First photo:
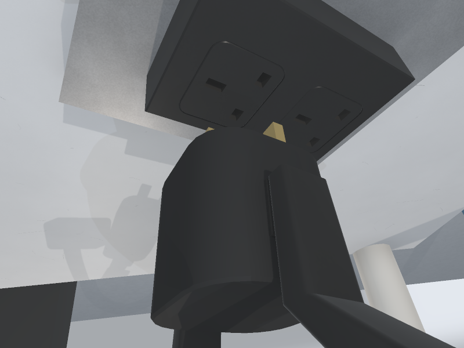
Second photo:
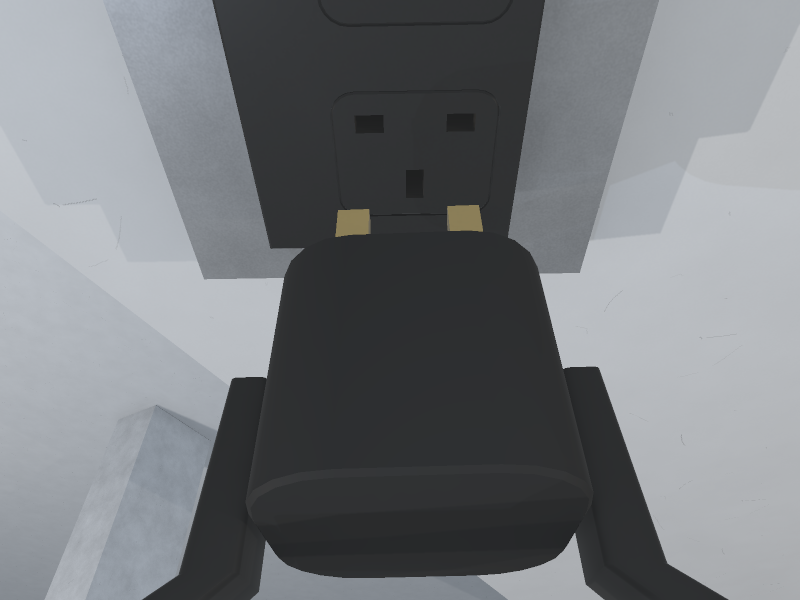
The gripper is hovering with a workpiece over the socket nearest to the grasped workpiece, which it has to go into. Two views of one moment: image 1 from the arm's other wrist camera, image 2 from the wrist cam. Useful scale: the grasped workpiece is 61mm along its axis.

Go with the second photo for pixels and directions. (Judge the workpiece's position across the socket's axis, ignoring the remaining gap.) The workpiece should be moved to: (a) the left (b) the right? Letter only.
b

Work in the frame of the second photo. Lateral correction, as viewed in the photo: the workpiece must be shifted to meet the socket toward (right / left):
Right

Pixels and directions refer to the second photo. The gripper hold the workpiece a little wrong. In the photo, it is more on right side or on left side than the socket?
Left side

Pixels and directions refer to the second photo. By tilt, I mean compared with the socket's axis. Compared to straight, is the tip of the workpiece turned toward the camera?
Yes

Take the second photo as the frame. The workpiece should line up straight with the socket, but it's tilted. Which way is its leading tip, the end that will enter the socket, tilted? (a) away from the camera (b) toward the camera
b

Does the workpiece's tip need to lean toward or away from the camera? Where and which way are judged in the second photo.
It needs to lean away from the camera.

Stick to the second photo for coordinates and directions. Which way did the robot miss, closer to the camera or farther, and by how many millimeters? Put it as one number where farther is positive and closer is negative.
+3.5 mm

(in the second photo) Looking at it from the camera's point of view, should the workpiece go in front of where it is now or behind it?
front

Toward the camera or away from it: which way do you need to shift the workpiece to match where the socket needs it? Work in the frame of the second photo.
Toward
